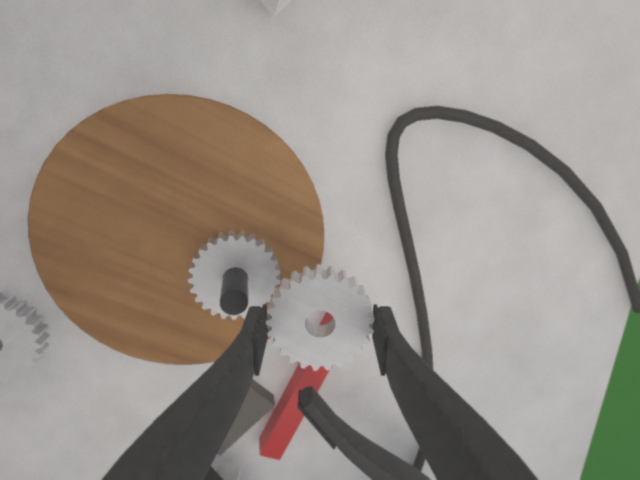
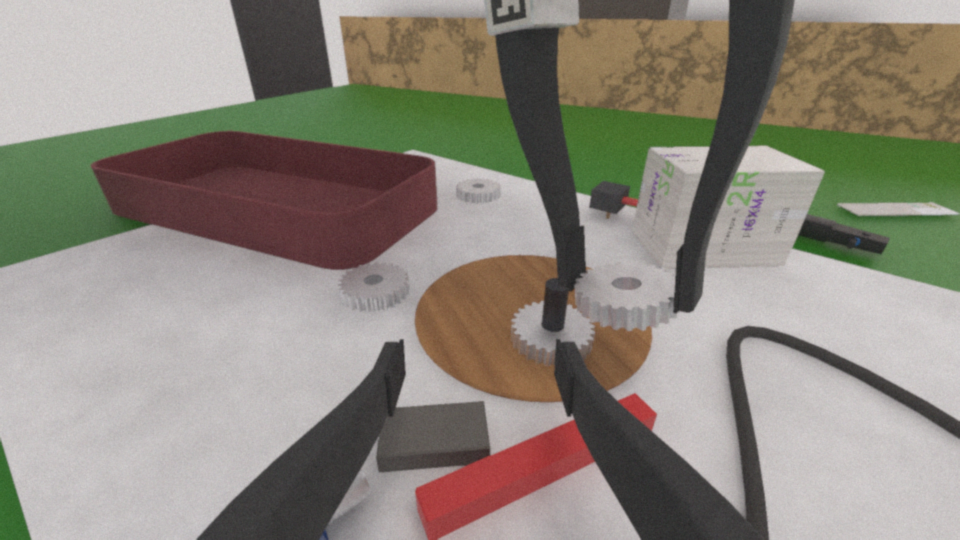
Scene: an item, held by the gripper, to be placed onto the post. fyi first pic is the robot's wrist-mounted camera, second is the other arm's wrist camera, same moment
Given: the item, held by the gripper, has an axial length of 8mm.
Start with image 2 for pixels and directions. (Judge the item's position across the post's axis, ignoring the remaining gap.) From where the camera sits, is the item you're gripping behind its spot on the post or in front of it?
In front
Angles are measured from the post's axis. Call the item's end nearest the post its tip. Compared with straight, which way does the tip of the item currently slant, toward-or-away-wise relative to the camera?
Toward the camera
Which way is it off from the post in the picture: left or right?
Right
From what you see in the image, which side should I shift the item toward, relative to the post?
The left
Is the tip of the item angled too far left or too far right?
Too far right
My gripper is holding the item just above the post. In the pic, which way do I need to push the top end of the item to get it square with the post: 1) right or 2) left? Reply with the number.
1
